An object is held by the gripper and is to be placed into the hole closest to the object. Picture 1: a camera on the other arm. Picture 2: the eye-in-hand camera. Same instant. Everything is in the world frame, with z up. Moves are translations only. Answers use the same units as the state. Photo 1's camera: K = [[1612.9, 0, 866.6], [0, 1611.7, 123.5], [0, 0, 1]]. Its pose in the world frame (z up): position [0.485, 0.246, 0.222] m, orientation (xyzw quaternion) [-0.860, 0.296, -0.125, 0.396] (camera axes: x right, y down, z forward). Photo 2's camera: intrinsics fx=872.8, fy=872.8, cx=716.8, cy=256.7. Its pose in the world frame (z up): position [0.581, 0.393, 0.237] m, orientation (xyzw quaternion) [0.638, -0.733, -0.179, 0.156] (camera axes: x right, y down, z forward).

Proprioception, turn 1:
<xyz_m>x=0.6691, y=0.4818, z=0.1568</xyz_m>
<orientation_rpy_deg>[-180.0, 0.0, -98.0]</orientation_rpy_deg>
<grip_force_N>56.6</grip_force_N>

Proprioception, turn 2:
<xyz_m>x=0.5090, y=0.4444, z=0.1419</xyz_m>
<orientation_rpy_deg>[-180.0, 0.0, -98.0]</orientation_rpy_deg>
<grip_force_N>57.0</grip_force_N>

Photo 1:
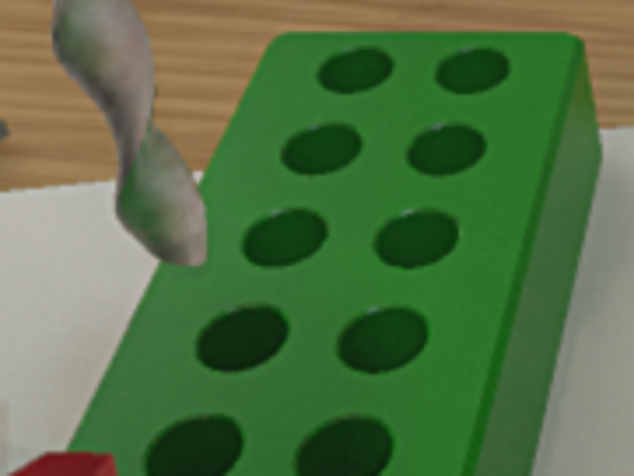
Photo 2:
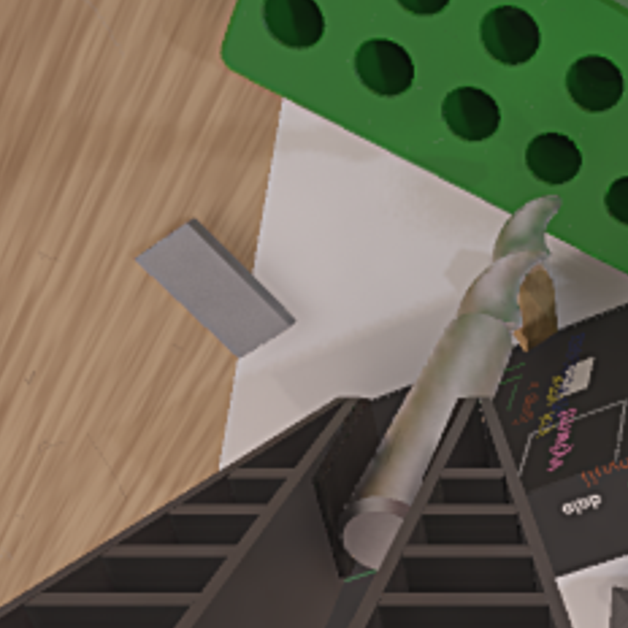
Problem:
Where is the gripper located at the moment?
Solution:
x=0.5090, y=0.4444, z=0.1419
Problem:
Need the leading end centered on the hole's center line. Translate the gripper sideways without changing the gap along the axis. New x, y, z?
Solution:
x=0.5131, y=0.4441, z=0.1419
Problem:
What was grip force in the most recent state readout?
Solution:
57.0 N
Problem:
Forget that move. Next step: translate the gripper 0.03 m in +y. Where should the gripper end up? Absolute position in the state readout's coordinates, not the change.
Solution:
x=0.5090, y=0.4744, z=0.1419
